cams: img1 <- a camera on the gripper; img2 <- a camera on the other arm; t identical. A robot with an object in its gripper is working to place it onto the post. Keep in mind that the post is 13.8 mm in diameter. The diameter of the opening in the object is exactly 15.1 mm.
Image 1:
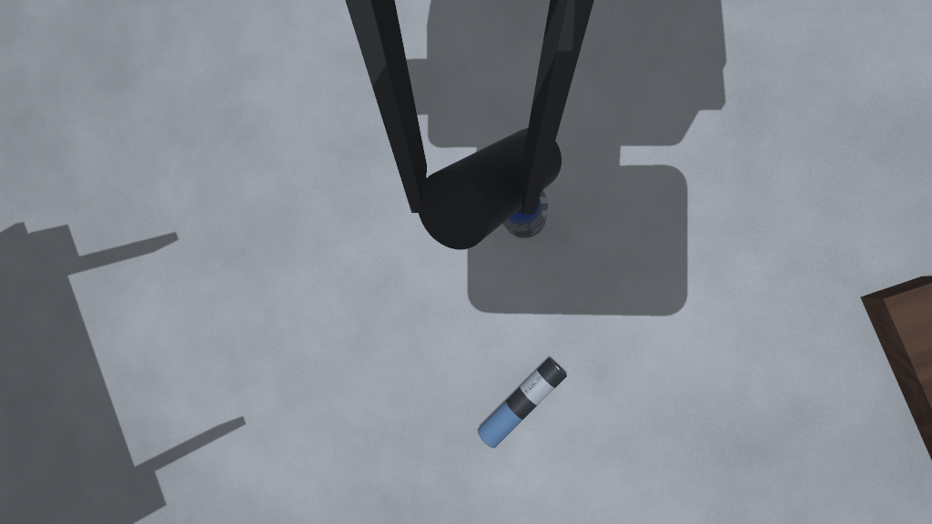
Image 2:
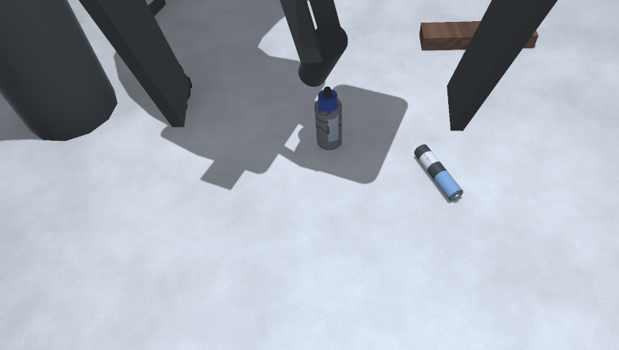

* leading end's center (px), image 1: (532,159)
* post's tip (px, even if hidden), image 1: (520,199)
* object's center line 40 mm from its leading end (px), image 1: (471,198)
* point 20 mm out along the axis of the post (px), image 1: (517,189)
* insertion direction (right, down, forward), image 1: [0.15, 0.01, 0.99]
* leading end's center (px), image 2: (312,72)
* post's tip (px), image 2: (327,88)
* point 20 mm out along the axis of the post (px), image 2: (326,63)
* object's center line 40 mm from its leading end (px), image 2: (326,46)
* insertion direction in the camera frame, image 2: [0.06, 0.62, 0.78]
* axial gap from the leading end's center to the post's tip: 6.6 mm
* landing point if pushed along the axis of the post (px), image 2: (313,80)
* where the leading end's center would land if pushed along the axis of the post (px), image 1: (532,163)
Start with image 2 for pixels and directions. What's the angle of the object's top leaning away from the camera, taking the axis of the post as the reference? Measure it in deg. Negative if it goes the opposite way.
-31
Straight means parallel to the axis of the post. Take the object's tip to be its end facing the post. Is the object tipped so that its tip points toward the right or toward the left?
Its tip points toward the left.
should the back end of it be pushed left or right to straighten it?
left
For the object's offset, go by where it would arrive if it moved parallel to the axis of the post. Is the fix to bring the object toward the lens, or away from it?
Toward the lens, 8.6 mm.
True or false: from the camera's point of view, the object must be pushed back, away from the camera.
False
